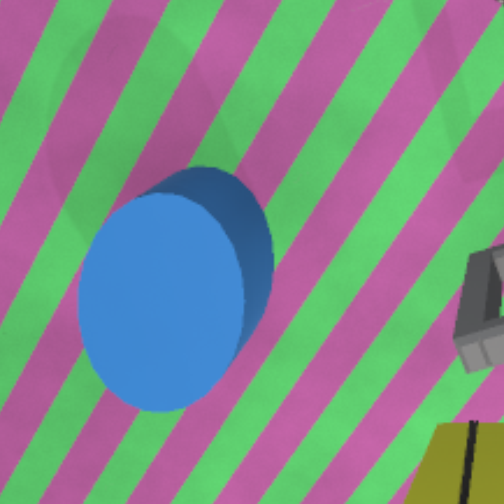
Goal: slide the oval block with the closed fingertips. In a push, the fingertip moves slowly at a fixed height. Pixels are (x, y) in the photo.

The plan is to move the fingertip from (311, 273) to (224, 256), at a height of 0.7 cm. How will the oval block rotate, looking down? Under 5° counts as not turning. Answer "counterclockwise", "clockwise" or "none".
counterclockwise
